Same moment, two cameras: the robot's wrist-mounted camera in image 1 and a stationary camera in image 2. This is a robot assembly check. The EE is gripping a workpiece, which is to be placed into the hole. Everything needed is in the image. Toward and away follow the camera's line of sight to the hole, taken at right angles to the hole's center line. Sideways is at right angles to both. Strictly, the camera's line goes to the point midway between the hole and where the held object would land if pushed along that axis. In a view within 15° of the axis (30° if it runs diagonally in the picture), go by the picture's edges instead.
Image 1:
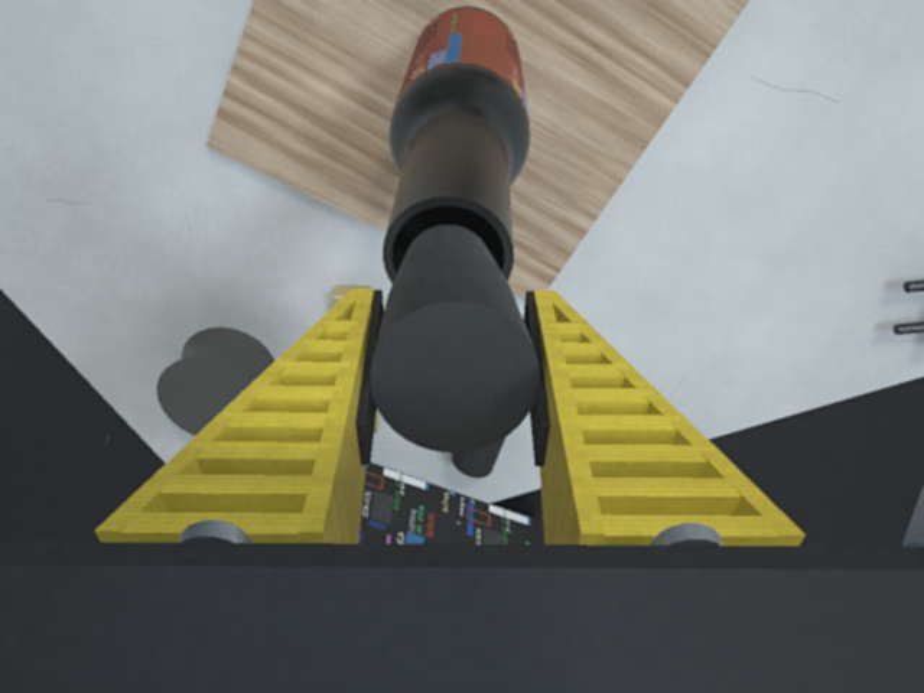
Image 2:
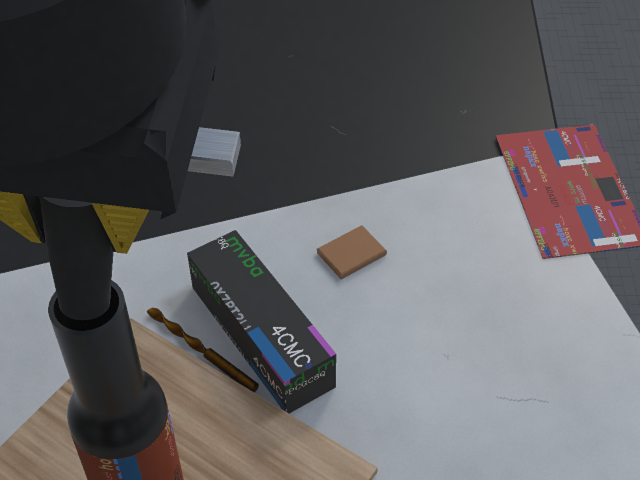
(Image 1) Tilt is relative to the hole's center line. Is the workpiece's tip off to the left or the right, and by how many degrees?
The left, 3°
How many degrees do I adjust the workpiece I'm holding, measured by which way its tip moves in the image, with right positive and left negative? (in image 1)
3°
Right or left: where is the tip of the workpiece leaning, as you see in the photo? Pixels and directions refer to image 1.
left
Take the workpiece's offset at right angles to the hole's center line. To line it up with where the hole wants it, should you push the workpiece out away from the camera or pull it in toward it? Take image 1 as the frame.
Pull in
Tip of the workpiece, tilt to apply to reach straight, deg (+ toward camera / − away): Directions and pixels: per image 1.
11°
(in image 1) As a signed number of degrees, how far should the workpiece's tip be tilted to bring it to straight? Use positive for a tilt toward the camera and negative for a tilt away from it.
+11°
